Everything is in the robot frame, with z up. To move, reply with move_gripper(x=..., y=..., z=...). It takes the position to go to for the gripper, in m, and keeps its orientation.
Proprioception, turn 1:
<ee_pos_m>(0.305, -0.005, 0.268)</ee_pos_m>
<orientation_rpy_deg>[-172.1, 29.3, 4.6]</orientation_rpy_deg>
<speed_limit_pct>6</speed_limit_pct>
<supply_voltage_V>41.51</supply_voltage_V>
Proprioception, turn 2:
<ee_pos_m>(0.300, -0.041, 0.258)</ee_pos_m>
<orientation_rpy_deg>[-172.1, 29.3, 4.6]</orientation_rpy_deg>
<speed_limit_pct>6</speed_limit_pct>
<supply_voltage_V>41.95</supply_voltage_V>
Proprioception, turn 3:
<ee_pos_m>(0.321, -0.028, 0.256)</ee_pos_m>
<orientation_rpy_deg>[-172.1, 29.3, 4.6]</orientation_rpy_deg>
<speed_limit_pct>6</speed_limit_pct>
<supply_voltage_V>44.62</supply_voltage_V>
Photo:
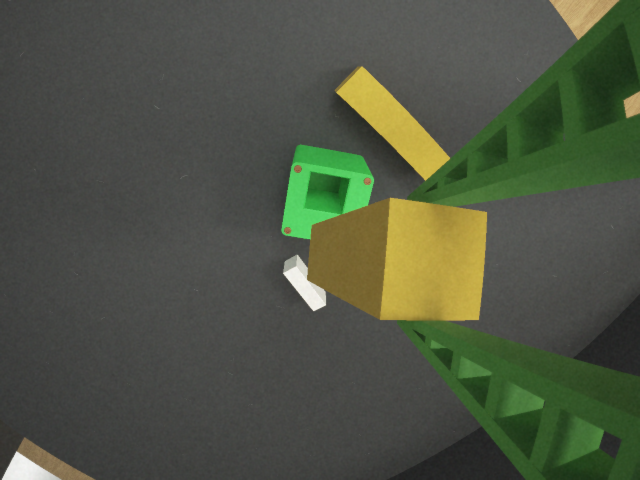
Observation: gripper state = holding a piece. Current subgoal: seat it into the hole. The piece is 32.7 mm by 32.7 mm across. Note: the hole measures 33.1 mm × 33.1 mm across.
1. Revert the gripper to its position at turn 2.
move_gripper(x=0.300, y=-0.041, z=0.258)

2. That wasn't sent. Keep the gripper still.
move_gripper(x=0.321, y=-0.028, z=0.256)
